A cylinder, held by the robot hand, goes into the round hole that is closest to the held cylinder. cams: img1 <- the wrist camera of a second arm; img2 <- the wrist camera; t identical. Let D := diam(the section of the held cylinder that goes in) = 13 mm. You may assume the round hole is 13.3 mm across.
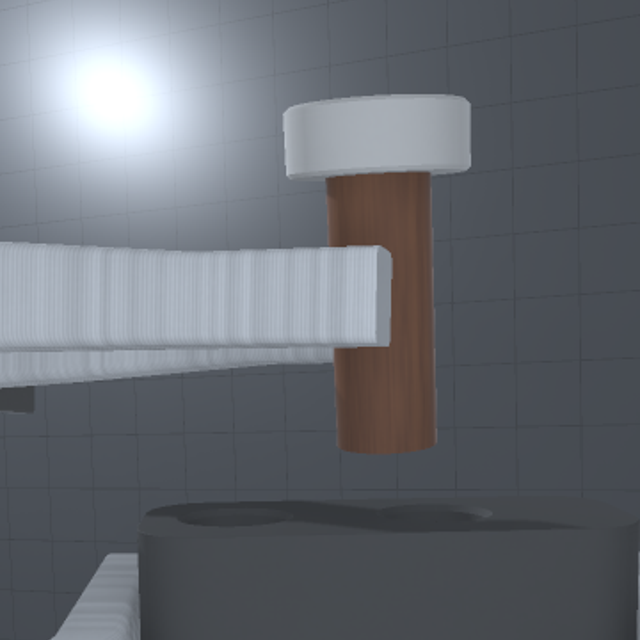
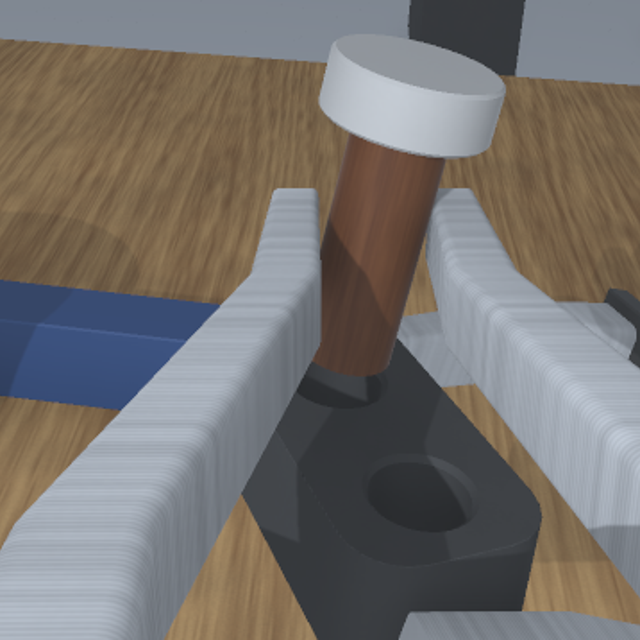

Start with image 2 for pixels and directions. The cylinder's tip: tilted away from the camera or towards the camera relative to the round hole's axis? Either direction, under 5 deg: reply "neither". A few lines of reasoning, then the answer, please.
If it were straight, the cylinder would be seen about 59° from end-on
It's seen about 60° from end-on
Its rear end leans 60 - 59 = 1° away from the camera, so its tip points towards the camera
So: neither
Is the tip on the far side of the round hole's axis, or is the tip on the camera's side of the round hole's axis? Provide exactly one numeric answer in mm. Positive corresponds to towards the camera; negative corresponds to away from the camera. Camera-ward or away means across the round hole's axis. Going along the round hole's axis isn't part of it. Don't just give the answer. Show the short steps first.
Image 2: tip at [344, 348], round hole at [337, 378]
Image 1: tip at [386, 443], round hole at [433, 512]
Let g be the gap along the axis, d the offset away from image 2's camera, and s the offset to the right in image 2
s ≈ 0.4 mm
In image 2 it looks 4.0 mm out along the axis: 0.84 g + 0.54 d = 4.0
In image 1 it looks -6.1 mm across the axis (right is positive): 0.94 d - 0.33 s = -6.1
Solving: g = 8.8 mm, d = -6.3 mm
So: 6.3
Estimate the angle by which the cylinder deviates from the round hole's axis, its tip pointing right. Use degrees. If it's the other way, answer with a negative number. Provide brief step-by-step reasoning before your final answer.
Tip at [344, 348]
30 mm back along its center line: [396, 149]
If it were straight, that would be at [372, 145]
The difference has a component of 25.2 px right
At about 7.76 px/mm, that's 25.2 / 7.76 = 3.2 mm
Its rear end leans asin(3.2 / 30) = 6° that way, so its tip points left
So: -6
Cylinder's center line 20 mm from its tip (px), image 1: [381, 288]
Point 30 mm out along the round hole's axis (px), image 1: [434, 276]
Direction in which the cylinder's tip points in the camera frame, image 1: [0.05, 0.97, 0.23]
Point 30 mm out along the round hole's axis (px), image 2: [363, 189]
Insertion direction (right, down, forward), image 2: [-0.11, 0.94, 0.32]
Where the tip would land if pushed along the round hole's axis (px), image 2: [336, 403]
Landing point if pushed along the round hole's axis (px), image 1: [387, 510]
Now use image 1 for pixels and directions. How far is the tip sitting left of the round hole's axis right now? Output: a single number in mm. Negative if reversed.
6.1
